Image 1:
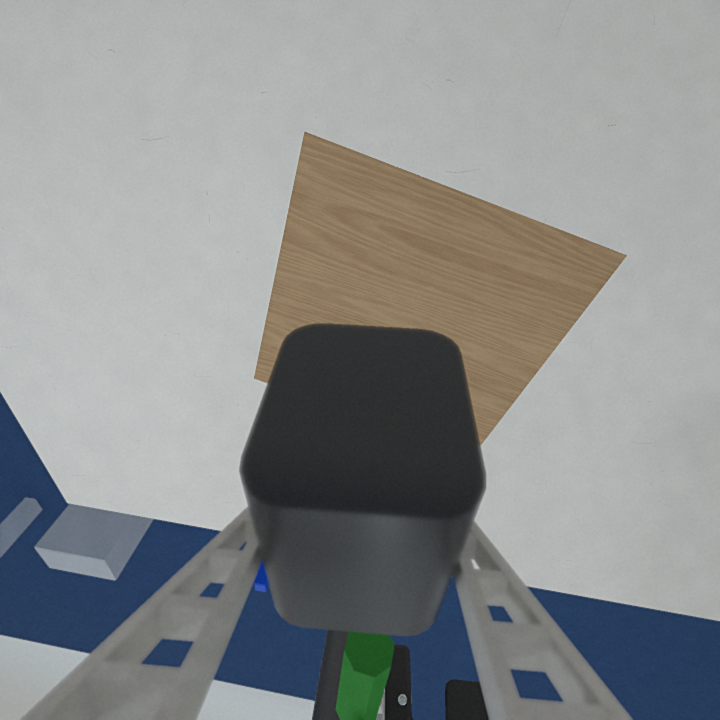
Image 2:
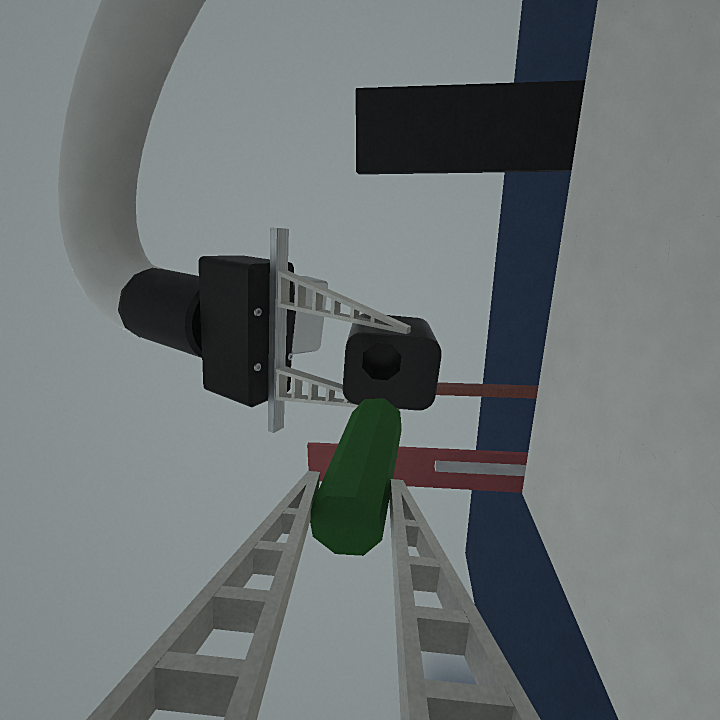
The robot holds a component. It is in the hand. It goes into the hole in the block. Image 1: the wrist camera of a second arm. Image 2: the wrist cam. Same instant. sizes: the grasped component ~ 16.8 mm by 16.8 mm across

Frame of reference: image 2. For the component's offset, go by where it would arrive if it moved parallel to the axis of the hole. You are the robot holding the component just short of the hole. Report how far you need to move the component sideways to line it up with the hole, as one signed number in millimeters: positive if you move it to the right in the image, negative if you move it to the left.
+1.7 mm
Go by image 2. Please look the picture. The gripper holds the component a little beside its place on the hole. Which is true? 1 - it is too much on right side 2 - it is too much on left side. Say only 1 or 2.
2
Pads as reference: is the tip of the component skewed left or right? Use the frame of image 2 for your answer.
Right
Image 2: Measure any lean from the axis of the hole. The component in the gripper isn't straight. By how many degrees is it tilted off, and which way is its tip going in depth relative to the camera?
3°, tip toward the camera
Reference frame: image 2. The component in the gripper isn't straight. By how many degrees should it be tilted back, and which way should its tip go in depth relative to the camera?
3°, tip away from the camera
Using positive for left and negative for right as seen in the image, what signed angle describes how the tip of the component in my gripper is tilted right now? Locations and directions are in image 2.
-8°
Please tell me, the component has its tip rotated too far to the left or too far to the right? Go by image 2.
Too far to the right.
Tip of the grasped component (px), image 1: x=369, y=647
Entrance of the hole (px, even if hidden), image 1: x=380, y=550
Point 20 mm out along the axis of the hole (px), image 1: x=376, y=584
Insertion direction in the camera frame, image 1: [0.03, -0.78, -0.63]
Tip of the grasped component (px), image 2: x=376, y=420
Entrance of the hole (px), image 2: x=381, y=361
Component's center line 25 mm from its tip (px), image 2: x=364, y=461
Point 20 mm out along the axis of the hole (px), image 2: x=381, y=375
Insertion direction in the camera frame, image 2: [0.05, -0.30, 0.95]
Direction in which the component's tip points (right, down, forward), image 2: [0.18, -0.34, 0.92]
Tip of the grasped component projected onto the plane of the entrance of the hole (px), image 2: x=378, y=361
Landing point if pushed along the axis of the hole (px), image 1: x=380, y=557
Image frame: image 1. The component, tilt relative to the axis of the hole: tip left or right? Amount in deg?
3 degrees right
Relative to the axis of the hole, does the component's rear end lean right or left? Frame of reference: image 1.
Left
